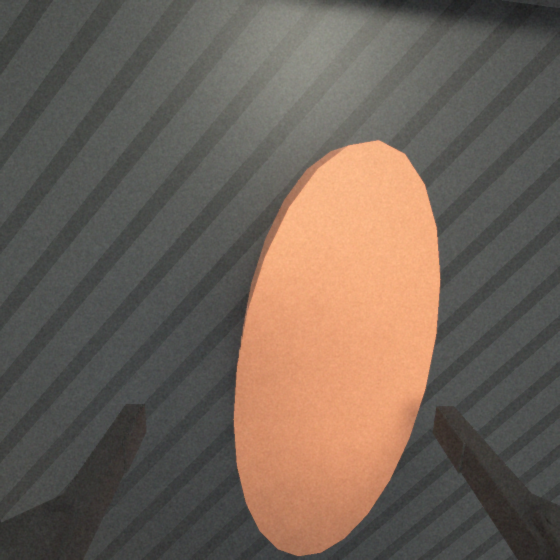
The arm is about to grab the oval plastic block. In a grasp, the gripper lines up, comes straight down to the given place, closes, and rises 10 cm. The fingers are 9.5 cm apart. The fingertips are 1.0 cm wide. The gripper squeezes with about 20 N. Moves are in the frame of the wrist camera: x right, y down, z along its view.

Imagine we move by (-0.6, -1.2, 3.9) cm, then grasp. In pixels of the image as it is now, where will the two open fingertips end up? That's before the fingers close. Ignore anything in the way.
(163, 357) and (386, 359)

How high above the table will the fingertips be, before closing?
2.0 cm

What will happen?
A finger hits the oval plastic block on the way in.

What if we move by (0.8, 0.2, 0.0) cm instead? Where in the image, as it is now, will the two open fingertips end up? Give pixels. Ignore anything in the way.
(169, 425) and (457, 426)

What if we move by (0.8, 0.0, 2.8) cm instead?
(191, 393) and (428, 395)

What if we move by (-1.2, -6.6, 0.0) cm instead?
(108, 214) and (397, 222)

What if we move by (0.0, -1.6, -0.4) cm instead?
(141, 372) and (439, 375)
